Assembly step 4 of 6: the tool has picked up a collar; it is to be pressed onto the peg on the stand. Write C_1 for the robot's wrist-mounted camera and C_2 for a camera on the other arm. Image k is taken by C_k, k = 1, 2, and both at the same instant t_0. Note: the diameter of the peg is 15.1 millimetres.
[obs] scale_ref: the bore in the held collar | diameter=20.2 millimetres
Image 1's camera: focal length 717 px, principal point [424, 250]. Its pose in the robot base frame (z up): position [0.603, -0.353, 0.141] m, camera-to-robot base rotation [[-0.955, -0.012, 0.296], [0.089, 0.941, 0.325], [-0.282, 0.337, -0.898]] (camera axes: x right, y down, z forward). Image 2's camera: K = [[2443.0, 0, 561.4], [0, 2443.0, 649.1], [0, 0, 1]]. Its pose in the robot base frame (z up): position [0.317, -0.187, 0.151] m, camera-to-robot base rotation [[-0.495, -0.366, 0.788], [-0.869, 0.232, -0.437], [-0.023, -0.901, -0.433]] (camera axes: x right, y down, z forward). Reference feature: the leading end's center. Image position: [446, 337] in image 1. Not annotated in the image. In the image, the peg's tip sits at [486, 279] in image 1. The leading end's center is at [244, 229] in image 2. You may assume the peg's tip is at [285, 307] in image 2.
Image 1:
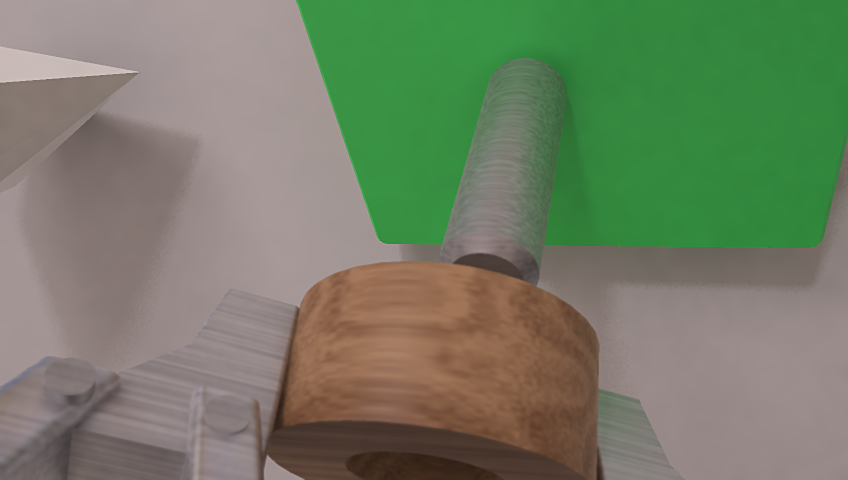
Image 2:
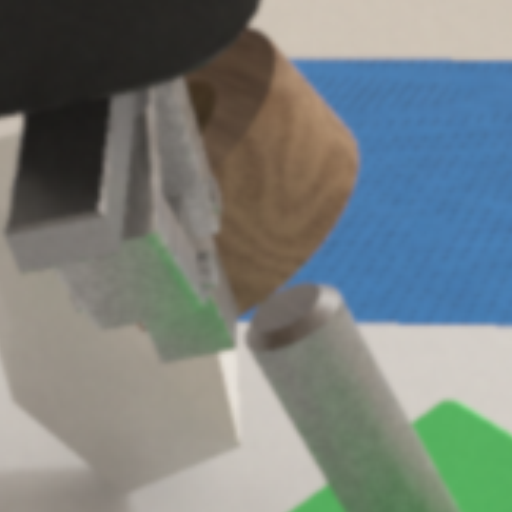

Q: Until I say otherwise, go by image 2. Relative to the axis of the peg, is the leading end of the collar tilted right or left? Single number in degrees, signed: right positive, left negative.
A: 12
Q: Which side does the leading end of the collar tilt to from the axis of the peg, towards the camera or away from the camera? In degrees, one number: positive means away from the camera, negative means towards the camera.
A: 4
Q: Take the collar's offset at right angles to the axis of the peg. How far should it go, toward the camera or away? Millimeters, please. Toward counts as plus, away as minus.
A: +3.5 mm
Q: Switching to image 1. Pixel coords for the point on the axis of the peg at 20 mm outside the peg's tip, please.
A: [460, 396]
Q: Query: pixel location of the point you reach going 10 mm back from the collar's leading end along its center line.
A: [436, 408]
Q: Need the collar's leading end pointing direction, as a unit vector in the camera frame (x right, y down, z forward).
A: [0.15, -0.84, 0.52]
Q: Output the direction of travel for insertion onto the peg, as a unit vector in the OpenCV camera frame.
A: [0.22, -0.71, 0.67]
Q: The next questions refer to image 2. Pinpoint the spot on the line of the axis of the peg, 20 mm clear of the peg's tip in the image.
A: [218, 189]
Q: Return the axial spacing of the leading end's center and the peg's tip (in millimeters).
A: 11.7
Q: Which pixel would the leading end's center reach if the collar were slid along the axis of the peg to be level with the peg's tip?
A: [282, 296]
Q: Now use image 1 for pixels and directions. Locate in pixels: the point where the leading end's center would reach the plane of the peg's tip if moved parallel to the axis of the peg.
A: [462, 274]
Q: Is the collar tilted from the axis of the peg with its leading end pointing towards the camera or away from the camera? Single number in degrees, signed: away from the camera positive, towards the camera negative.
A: -12
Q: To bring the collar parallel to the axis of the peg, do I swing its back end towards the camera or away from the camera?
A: Towards
